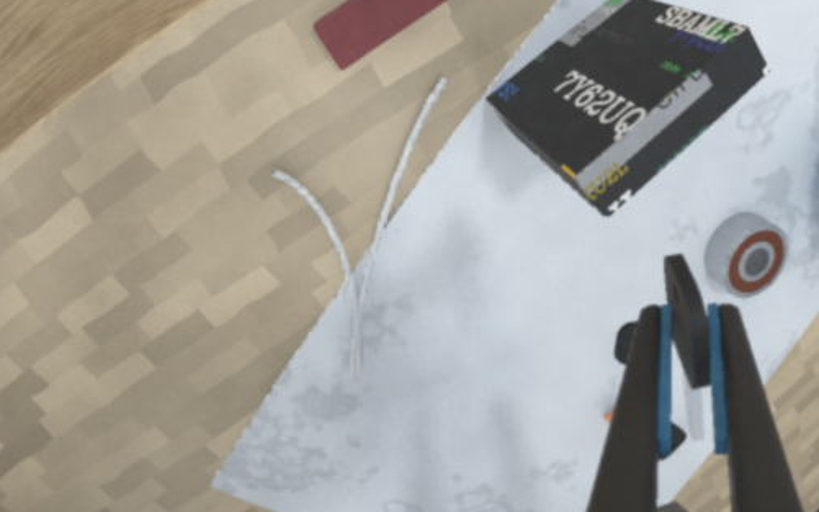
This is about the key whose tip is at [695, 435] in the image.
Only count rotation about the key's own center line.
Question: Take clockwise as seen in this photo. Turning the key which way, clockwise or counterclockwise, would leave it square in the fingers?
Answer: clockwise
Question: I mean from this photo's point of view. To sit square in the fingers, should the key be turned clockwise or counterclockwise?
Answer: clockwise
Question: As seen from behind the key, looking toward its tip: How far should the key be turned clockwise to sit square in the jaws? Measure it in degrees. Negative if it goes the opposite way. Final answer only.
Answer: 13
